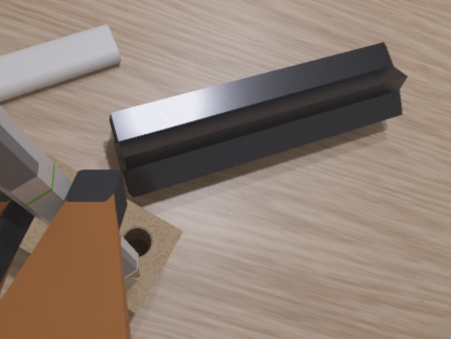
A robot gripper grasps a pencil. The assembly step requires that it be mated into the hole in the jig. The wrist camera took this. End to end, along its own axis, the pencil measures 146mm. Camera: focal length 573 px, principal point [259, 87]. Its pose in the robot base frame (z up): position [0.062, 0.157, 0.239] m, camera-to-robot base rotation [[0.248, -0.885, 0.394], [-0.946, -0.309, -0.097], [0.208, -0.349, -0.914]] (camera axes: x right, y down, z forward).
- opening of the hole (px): [137, 242]
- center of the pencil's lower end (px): [138, 276]
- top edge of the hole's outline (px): [138, 227]
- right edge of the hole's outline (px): [151, 242]
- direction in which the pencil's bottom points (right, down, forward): [0.00, 0.46, 0.89]
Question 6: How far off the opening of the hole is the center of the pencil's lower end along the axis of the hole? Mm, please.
Hard to tell from nearly end-on: roughly 0 to 19 mm. A side view would settle it.
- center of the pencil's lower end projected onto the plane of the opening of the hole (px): [138, 277]
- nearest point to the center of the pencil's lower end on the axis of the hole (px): [137, 240]
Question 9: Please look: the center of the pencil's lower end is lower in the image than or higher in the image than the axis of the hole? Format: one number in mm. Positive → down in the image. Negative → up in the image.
10.6
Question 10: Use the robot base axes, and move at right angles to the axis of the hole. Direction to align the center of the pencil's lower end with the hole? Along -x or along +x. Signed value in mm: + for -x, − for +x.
-9.9
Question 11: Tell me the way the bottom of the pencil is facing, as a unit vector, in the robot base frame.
[-0.06, -0.23, -0.97]
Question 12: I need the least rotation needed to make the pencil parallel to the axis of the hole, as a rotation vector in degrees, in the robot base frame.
[13, -3, 0]
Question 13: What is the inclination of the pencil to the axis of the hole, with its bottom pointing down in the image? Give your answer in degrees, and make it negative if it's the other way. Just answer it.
6
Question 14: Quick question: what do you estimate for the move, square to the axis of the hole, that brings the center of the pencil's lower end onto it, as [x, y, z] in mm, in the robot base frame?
[9.9, 3.8, 0.0]
